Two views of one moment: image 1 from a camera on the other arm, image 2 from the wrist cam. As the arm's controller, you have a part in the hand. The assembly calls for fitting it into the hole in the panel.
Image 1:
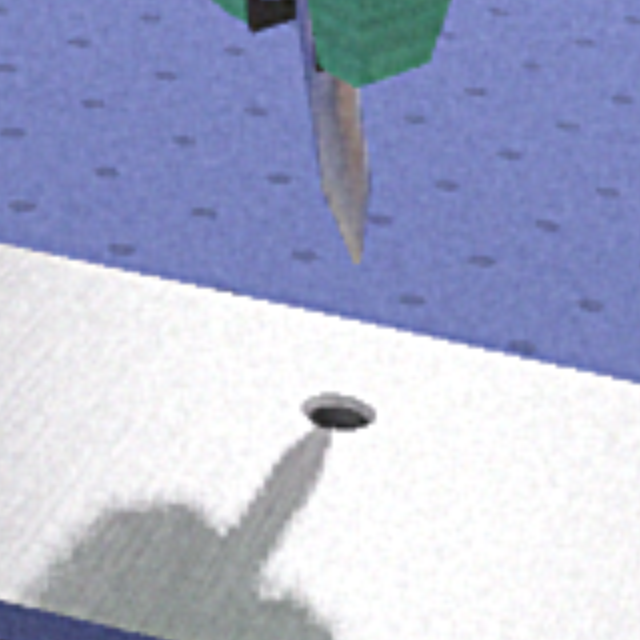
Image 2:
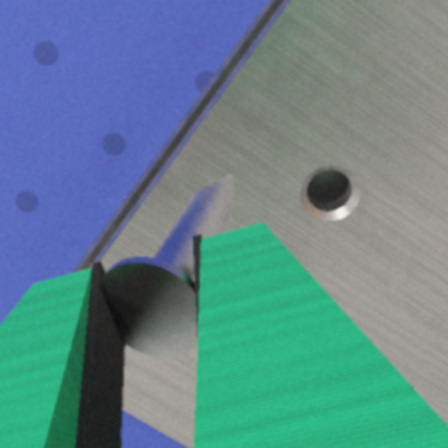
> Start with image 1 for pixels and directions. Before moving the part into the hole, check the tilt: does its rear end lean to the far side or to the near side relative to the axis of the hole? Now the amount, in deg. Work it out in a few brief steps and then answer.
If it were straight, the part would be seen about 65° from end-on
It's seen about 79° from end-on
Its rear end leans 79 - 65 = 14° to the far side, so its tip points to the near side
=> 14° to the far side

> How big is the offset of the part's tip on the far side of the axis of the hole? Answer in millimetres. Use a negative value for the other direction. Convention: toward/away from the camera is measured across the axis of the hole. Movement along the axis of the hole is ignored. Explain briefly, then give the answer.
Image 1: tip at [357, 263], hole at [338, 411]
Image 2: tip at [230, 176], hole at [330, 193]
Let g be the gap along the axis, d the offset away from image 1's camera, and s the offset to the right in image 1
s ≈ 0.1 mm
In image 1 it looks 14.3 mm out along the axis: 0.88 g + 0.48 d = 14.3
In image 2 it looks -5.2 mm out along the axis: 0.4 g - 0.62 d - 0.68 s = -5.2
Solving: g = 8.7 mm, d = 13.9 mm
=> 13.9

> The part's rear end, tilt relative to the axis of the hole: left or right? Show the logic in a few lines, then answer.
Tip at [357, 263]
10 mm back along its center line: [343, 159]
If it were straight, that would be at [369, 166]
The difference has a component of 27.0 px left
At about 10.58 px/mm, that's 27.0 / 10.58 = 2.6 mm
Its rear end leans asin(2.6 / 10) = 15° that way, so its tip points right
=> Left
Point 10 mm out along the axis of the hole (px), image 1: [350, 315]
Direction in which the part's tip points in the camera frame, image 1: [0.13, 0.92, 0.37]
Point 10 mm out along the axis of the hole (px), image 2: [339, 226]
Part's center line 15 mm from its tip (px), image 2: [189, 245]
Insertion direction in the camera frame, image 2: [0.04, -0.44, 0.90]
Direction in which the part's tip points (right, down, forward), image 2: [0.34, -0.54, 0.77]
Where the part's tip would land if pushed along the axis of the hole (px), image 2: [228, 151]
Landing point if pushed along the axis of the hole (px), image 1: [347, 343]
